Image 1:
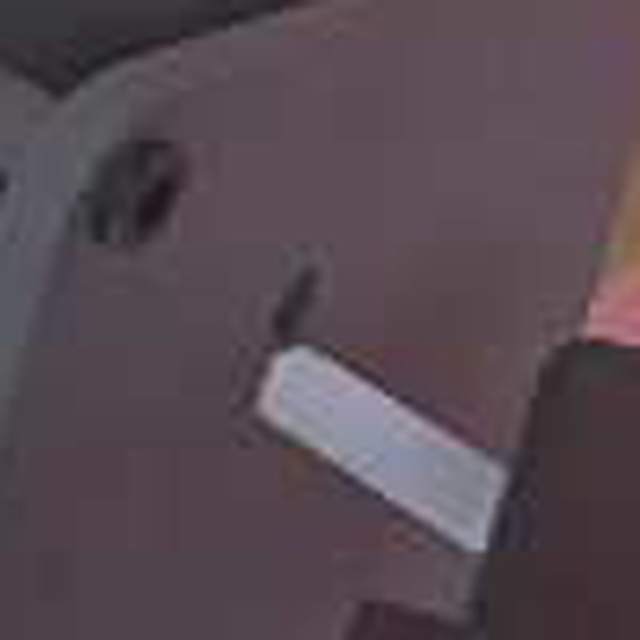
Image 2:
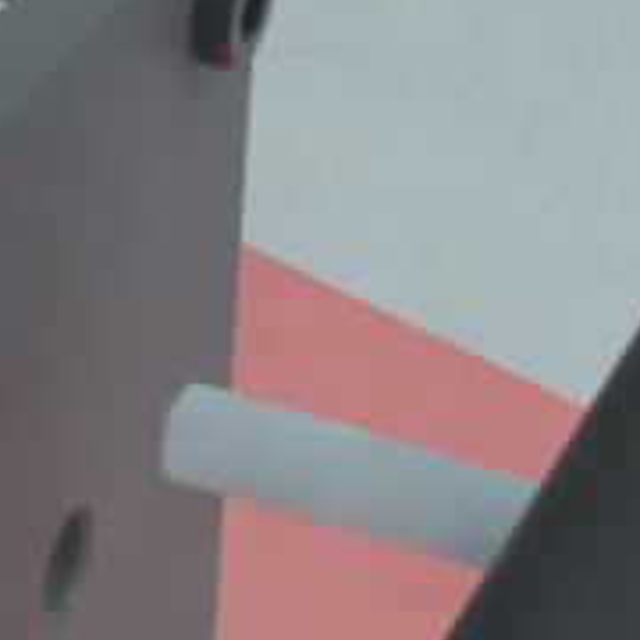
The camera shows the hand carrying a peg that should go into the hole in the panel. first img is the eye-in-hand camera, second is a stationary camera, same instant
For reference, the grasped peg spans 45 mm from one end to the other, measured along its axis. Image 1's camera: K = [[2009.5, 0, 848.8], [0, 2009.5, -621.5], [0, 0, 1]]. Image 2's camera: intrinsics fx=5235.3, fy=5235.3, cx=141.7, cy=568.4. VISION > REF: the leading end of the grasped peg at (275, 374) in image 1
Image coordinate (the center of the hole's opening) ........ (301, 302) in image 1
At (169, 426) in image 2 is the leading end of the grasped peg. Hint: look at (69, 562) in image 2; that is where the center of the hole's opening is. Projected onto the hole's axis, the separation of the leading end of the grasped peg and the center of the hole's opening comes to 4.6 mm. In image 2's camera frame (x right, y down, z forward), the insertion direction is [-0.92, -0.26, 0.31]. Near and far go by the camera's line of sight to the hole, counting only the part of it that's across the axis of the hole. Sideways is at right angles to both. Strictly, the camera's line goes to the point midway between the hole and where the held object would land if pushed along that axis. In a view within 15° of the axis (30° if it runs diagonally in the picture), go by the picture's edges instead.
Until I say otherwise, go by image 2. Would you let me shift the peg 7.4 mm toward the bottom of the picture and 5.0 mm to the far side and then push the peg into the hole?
Not yet. Swing the peg's back end 3 degrees to the far side, pivoting on its tip. Then make that move, and push it straight in.
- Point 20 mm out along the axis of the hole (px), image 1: (544, 432)
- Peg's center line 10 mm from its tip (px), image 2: (366, 484)
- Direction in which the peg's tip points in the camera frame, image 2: [-0.90, -0.27, 0.35]
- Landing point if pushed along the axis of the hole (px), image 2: (78, 402)
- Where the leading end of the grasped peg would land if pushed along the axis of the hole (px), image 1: (219, 343)
